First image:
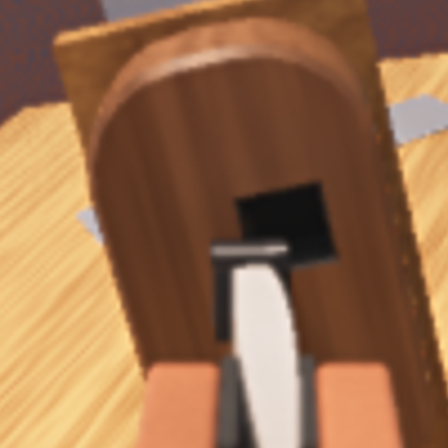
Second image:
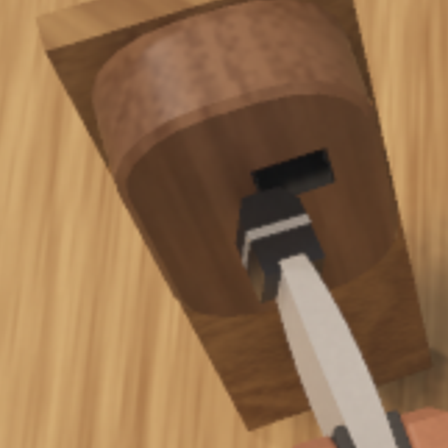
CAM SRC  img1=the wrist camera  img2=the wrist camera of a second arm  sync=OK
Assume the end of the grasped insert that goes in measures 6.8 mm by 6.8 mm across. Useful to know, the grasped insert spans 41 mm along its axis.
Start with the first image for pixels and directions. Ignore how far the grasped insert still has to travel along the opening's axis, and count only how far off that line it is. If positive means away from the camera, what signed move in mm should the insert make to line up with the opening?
-3.2 mm
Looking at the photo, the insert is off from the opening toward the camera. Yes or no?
No
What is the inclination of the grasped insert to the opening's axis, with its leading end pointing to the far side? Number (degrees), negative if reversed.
-1
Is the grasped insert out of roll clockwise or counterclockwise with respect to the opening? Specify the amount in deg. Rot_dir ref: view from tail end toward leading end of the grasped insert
Clockwise, 13 deg
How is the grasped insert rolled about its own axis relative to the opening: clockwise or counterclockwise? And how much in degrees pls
Clockwise, 13 deg
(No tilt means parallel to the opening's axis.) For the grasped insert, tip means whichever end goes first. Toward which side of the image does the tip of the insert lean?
Left
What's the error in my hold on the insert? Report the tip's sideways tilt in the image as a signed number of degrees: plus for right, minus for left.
-5°
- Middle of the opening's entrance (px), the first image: [286, 230]
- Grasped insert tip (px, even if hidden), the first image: [246, 261]
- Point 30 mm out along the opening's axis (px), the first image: [285, 372]
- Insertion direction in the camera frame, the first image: [0.01, -0.36, 0.93]
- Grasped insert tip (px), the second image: [259, 201]
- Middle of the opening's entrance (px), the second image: [294, 177]
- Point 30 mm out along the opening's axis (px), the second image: [376, 422]
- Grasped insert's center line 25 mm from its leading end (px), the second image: [343, 399]
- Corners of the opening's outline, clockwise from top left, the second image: [253, 172], [323, 149], [332, 181], [265, 203]
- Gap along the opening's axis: 0.4 mm
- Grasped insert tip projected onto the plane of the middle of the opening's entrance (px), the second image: [258, 198]
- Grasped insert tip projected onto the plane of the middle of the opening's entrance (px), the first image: [246, 259]
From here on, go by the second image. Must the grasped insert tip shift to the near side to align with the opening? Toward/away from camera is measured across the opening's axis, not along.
Yes
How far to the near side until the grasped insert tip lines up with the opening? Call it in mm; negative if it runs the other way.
2.2
